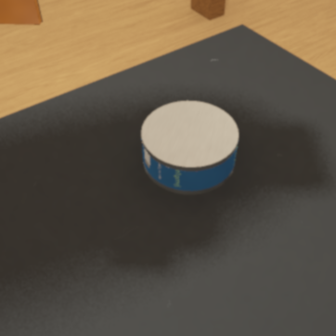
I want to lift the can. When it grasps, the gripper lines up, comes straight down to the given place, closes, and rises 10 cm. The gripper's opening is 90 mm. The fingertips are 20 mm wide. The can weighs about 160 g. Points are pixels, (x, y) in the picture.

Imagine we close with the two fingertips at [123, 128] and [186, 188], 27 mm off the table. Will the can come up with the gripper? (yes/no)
no
